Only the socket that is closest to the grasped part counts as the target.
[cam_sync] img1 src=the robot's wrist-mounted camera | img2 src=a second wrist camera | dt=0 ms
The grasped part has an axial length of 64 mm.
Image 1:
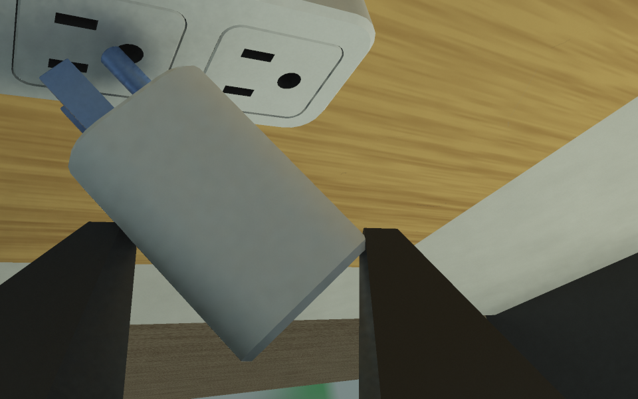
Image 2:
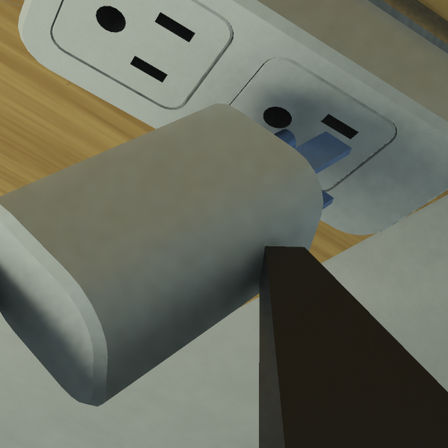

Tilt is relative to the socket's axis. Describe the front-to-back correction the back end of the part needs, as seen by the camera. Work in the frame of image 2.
Leaning away from the camera

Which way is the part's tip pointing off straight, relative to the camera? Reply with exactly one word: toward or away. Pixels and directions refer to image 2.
away

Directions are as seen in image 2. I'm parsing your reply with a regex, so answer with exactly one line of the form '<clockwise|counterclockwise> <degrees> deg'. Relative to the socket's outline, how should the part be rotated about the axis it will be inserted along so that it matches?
clockwise 26 deg

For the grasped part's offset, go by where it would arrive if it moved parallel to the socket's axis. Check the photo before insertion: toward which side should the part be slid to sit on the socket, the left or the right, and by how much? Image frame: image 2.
The left, 2.9 mm

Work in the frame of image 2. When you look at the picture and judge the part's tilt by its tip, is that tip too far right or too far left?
The tip is too far right.
